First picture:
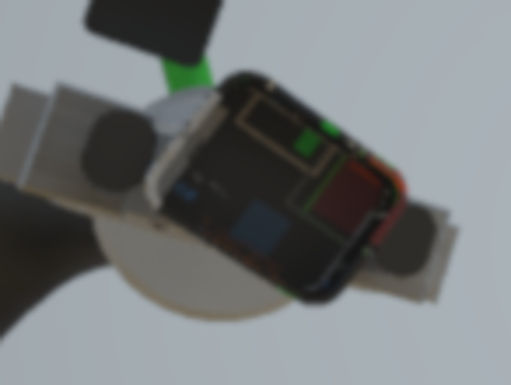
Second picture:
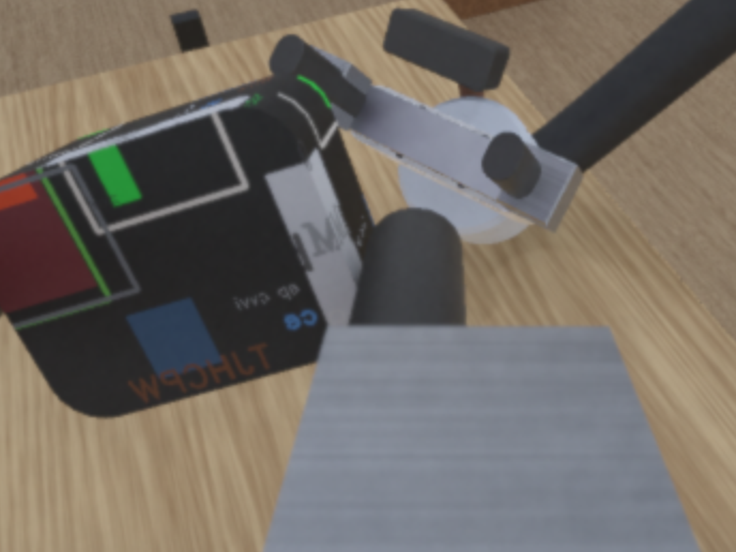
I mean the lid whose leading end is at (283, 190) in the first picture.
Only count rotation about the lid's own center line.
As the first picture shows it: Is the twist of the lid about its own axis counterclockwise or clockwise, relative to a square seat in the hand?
Clockwise
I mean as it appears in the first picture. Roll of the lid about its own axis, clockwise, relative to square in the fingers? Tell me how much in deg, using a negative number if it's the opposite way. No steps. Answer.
+17
